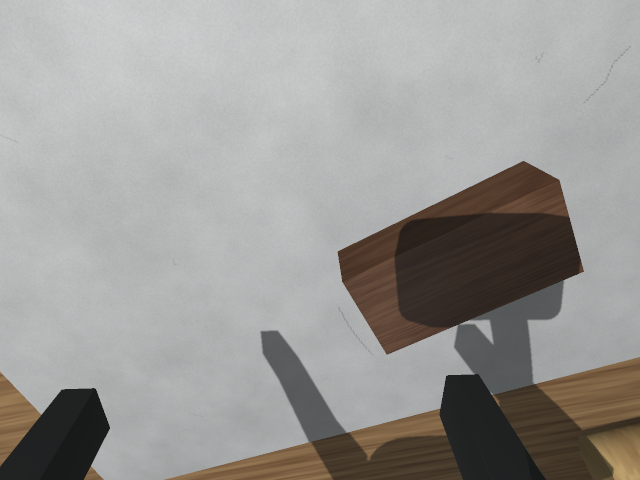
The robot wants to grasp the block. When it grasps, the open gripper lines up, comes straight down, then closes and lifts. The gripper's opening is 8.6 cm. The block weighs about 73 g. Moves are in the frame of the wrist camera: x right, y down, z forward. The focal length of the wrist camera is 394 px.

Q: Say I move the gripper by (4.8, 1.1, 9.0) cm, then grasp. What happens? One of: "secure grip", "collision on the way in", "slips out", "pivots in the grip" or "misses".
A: slips out
